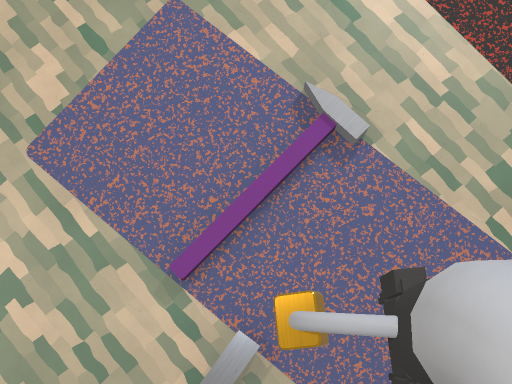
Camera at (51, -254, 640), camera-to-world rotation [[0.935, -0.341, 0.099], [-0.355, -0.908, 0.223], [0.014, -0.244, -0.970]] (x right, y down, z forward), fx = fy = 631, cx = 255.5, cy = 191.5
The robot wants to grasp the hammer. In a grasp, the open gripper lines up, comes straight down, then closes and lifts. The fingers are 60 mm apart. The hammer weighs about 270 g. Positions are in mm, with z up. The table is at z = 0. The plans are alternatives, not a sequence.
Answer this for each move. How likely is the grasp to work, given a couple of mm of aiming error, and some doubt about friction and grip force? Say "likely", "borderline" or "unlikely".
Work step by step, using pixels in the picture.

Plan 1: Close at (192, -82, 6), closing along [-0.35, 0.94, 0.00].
Open fingertips: (296, 124) and (334, 165)
Their height above the table: 6 mm
Way in: clear.
The fingers overlap it by 10 mm from their tips.
Width at the pads: 20 mm
Once gripped, the pads press on it head-on.
Weight: about 270 g
Center of mass: (325, 127), 21 mm horizontally from the middle of where it's gripped
The pads can hold that.
Answer: likely

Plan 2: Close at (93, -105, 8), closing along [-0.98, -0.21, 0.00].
Open fingertips: (210, 212) and (259, 181)
Their height above the table: 8 mm
Way in: a finger hits the hammer at (261, 173).
Answer: unlikely

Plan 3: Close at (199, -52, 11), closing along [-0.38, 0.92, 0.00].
Open fingertips: (292, 97) and (331, 136)
Their height above the table: 11 mm
Way in: clear.
The fingers overlap it by 5 mm from their tips.
Width at the pads: 19 mm
Once gripped, the pads press on it head-on.
Weight: about 270 g
Center of mass: (325, 127), 3 mm horizontally from the middle of where it's gripped
The pads can hold that.
Answer: likely

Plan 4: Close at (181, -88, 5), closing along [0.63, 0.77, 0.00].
Open fingertips: (299, 179) and (316, 128)
Their height above the table: 5 mm
Way in: a finger hits the hammer at (312, 122).
Answer: unlikely
